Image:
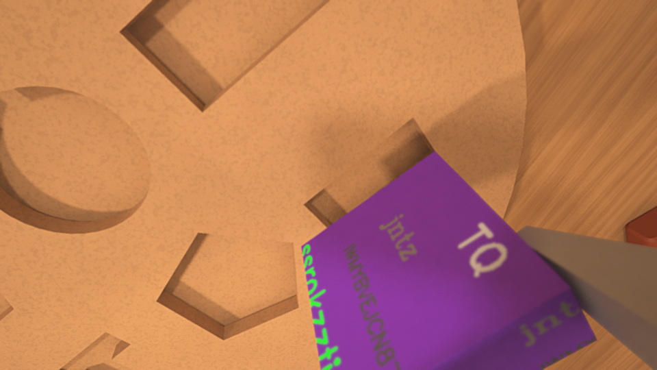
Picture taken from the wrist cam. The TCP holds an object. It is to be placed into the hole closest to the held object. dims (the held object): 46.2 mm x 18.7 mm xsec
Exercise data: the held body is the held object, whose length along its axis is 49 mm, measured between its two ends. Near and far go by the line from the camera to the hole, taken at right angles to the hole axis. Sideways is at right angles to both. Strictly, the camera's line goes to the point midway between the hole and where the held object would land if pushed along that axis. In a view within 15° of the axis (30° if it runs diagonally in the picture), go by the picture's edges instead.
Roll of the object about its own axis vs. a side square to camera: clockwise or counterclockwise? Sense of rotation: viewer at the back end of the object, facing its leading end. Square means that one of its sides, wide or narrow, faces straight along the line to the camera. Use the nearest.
Counterclockwise
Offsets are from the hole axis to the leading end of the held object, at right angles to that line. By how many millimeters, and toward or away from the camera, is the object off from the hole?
3 mm toward the camera.
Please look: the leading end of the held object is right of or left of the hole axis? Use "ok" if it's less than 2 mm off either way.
Left
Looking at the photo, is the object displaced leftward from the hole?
Yes
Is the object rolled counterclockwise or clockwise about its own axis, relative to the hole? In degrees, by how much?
0 degrees
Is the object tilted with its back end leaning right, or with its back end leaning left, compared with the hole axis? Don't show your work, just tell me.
Left
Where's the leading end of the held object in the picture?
[382, 220]
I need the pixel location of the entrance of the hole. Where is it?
[372, 180]
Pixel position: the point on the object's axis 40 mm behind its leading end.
[441, 338]
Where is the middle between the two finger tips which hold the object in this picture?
[430, 320]
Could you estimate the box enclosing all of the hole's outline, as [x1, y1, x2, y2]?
[303, 117, 439, 237]
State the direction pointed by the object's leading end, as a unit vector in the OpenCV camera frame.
[-0.17, -0.50, 0.85]
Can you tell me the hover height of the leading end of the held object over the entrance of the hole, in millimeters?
24 mm
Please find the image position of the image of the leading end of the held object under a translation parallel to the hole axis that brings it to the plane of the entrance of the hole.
[357, 182]
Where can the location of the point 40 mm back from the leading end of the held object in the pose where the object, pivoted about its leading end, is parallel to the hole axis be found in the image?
[453, 331]
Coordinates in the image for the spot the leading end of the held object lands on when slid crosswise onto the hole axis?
[399, 218]
